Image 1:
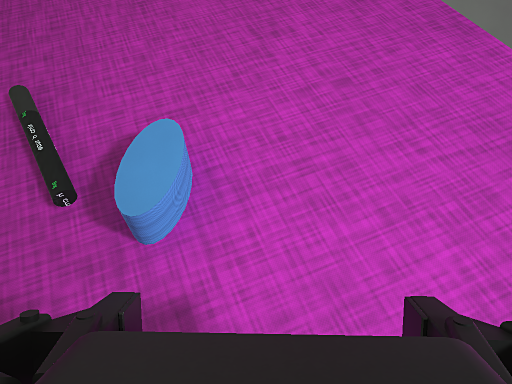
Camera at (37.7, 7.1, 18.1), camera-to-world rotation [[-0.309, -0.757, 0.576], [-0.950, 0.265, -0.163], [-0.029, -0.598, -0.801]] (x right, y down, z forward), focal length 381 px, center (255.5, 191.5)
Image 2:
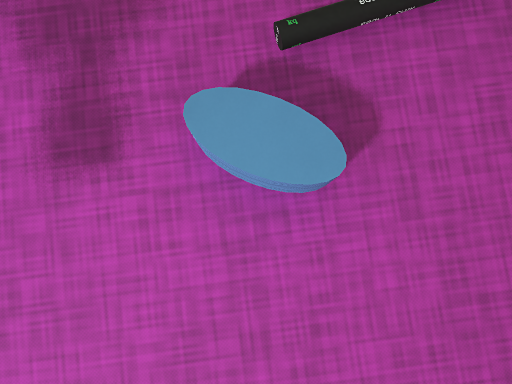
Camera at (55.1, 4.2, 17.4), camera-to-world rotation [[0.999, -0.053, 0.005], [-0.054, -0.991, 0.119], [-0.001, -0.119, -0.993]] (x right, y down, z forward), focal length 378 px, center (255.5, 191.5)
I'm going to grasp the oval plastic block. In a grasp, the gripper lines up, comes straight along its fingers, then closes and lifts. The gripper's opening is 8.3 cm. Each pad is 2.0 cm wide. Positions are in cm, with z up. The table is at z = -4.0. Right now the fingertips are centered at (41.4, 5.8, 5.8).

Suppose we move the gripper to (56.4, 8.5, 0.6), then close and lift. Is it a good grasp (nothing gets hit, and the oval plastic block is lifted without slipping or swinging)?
No

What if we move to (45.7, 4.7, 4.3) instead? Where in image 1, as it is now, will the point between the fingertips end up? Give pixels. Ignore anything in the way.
(261, 229)

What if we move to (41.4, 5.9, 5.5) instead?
(268, 327)

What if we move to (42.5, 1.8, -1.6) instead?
(336, 324)

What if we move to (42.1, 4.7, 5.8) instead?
(295, 292)

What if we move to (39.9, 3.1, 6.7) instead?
(376, 332)
